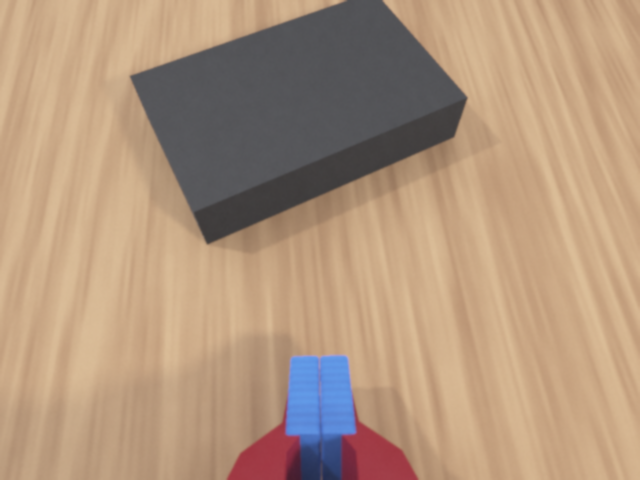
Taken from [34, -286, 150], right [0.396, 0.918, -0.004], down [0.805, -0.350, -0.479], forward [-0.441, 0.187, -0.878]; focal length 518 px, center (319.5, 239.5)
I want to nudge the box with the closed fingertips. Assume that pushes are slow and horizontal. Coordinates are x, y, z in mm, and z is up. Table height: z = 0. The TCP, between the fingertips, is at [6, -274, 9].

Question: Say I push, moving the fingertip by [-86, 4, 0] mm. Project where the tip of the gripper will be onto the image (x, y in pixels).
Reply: [231, 152]

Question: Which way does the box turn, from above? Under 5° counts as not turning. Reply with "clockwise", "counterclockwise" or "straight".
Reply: clockwise

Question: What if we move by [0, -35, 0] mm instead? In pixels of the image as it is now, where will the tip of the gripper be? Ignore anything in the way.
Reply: [194, 447]

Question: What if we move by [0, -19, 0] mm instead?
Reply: [253, 421]

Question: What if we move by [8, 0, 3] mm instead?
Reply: [332, 417]
